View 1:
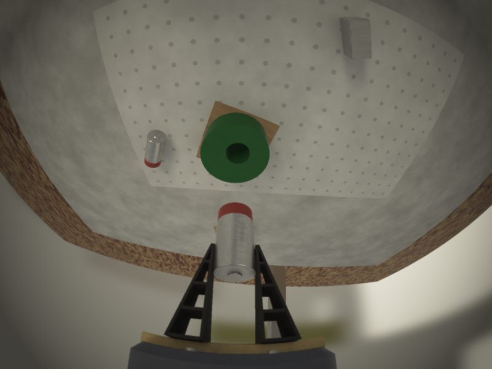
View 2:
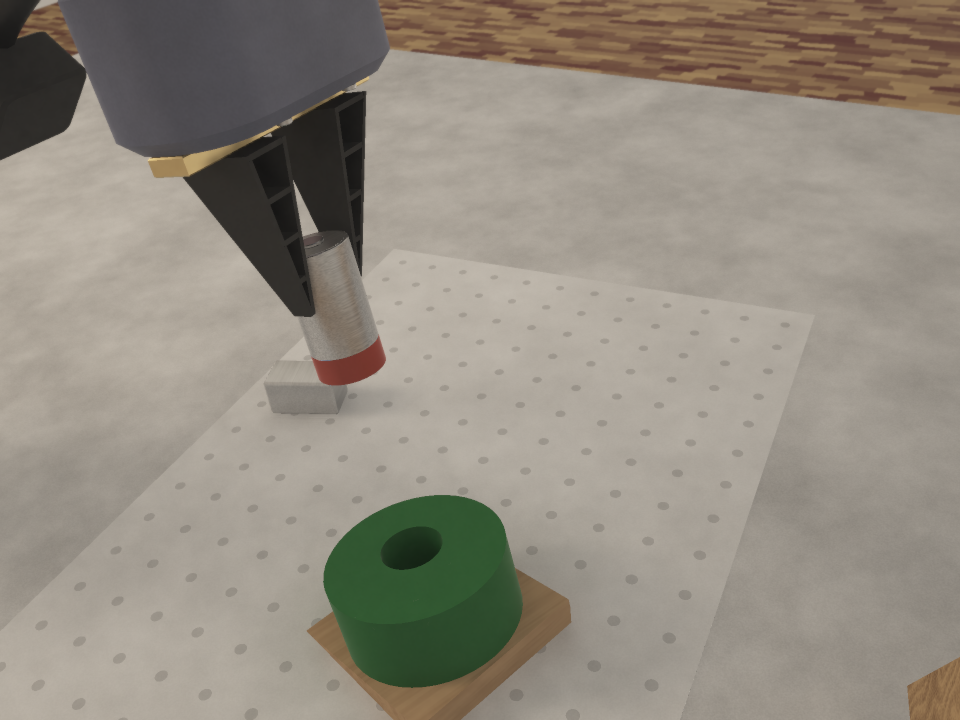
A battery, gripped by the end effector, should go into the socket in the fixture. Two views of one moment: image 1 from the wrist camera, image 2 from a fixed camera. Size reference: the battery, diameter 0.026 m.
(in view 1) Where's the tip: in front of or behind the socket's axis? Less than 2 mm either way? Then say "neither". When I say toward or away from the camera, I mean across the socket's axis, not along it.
neither
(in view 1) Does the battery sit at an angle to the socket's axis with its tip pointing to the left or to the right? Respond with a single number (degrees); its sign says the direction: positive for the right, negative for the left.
-0.9
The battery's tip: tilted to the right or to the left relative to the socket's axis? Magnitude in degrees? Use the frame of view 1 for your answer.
0.9° left
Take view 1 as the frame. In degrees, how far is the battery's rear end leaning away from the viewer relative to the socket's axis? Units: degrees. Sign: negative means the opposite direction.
-1.0
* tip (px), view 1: (235,214)
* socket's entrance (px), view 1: (237,153)
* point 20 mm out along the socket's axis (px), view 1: (237,163)
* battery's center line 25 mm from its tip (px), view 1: (234,241)
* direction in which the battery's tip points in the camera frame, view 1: [-0.03, -0.63, 0.78]
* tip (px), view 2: (352,368)
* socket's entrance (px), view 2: (411,547)
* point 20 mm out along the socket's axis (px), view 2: (399,509)
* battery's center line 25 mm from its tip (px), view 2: (332,308)
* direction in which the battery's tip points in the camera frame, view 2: [0.22, 0.87, 0.45]
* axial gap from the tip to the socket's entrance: 87.4 mm
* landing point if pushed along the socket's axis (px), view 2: (411,547)
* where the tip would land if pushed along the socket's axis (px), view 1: (237,153)
